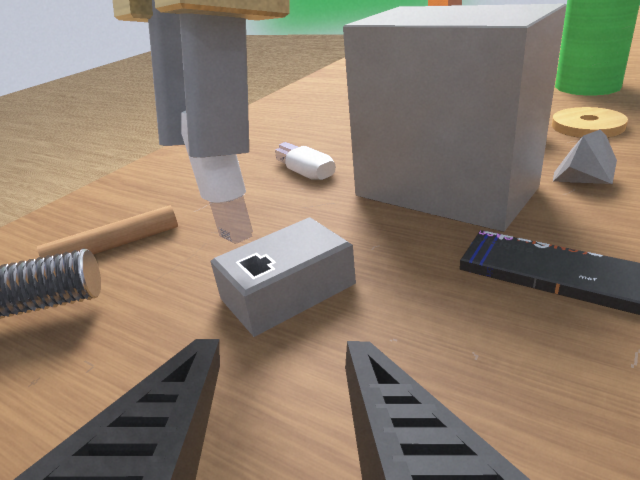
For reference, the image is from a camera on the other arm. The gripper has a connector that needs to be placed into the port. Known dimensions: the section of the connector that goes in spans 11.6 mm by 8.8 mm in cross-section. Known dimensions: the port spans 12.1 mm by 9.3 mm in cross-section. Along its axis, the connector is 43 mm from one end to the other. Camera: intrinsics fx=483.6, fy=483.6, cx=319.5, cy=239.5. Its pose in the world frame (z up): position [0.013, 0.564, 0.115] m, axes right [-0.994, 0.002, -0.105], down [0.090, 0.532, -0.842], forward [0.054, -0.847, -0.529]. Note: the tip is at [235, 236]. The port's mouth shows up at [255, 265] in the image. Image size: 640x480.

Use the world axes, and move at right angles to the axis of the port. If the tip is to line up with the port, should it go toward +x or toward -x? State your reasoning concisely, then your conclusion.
Move to the right ≈ 4.3 mm, along [-0.97, -0.24, 0.00]
Move away from the viewer ≈ -0.3 mm, along [0.24, -0.97, 0.00]
x: 4.3 × -0.97 + -0.3 × 0.24 = -4.2 mm
So: -x

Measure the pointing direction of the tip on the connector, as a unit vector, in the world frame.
[-0.08, 0.13, -0.99]

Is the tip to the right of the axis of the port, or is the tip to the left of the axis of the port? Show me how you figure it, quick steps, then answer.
Tip at [235, 236], port at [255, 265]
Gap along the axis ≈ 12.9 mm
Pushed straight in, it lands at [243, 267]
Its miss has a component of 12.2 px to the left
Scale that way ≈ 2.88 px/mm
Offset = 12.2 / 2.88 = 4.2 mm
So: left

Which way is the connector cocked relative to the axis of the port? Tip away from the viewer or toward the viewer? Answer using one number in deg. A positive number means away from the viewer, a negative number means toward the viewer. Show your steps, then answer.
If it were straight, the connector would be seen about 60° from end-on
It's seen about 69° from end-on
Its rear end leans 69 - 60 = 9° away from the viewer, so its tip points toward the viewer
So: -9

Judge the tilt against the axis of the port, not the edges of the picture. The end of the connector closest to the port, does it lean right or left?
It leans right.

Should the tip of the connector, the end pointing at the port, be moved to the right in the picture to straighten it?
No

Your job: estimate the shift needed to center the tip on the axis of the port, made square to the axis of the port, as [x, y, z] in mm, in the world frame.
[-4.2, -0.8, 0.0]

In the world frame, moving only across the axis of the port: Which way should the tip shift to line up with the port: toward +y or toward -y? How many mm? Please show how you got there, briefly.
Move to the right ≈ 4.3 mm, along [-0.97, -0.24, 0.00]
Move away from the viewer ≈ -0.3 mm, along [0.24, -0.97, 0.00]
y: 4.3 × -0.24 + -0.3 × -0.97 = -0.7 mm
So: 0.7 mm -y
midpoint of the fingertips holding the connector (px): [203, 148]
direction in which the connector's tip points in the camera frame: [0.19, 0.90, 0.40]
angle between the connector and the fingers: 13°
